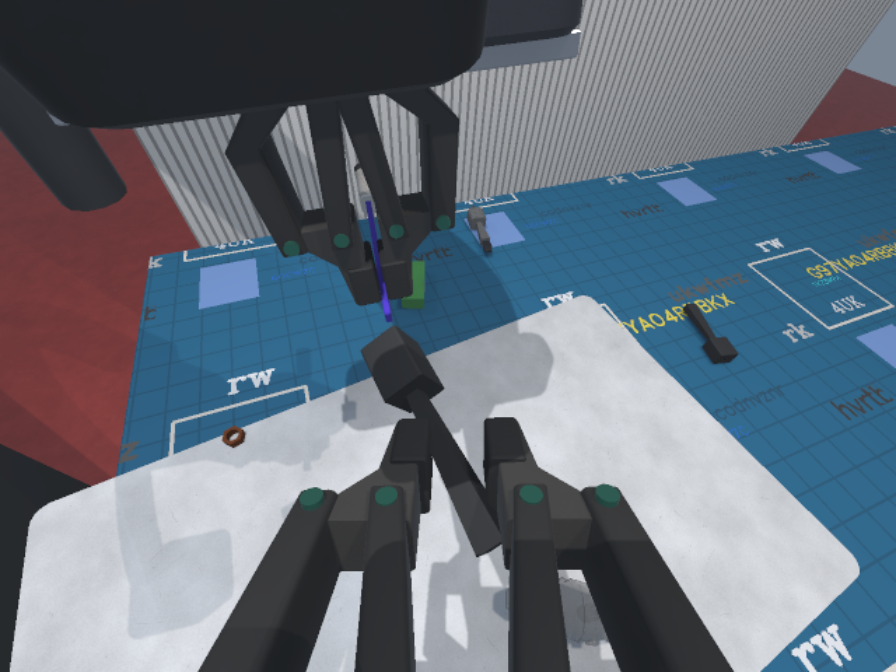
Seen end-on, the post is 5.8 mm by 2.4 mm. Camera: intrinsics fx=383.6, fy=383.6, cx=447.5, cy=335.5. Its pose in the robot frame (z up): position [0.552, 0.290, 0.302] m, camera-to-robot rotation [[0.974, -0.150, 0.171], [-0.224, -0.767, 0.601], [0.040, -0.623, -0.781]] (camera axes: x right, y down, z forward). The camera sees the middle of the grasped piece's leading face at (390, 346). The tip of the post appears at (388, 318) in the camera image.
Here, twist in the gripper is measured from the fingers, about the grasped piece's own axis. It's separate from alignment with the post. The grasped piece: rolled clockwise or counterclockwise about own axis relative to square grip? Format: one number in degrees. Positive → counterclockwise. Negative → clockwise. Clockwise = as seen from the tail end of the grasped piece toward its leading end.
24
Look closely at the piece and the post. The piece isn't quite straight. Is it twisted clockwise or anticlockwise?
anticlockwise
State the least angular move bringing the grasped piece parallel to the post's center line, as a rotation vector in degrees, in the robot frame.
[2, 1, -15]
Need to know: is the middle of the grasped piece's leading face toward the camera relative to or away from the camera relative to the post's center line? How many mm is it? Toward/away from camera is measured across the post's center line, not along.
toward, 6.6 mm
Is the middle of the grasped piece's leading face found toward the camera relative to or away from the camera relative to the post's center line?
toward
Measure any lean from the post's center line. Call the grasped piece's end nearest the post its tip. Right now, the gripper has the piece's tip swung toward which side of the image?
Left
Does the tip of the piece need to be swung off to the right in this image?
Yes.
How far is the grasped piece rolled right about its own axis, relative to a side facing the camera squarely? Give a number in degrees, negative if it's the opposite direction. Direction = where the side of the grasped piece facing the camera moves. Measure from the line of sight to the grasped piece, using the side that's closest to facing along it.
-17
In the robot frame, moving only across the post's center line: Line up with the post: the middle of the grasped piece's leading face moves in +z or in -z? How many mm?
-z, 6.6 mm
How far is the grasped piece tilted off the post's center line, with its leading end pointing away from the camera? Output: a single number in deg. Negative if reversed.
1
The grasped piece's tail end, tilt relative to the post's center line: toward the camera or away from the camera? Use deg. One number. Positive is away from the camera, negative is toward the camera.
-1
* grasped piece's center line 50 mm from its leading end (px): (466, 490)
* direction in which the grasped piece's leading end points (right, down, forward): [-0.47, -0.72, 0.51]
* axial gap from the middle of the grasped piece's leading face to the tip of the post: 16.7 mm
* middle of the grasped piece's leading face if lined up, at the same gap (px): (395, 356)
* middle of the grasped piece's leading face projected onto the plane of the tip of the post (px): (383, 307)
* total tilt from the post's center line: 15 degrees
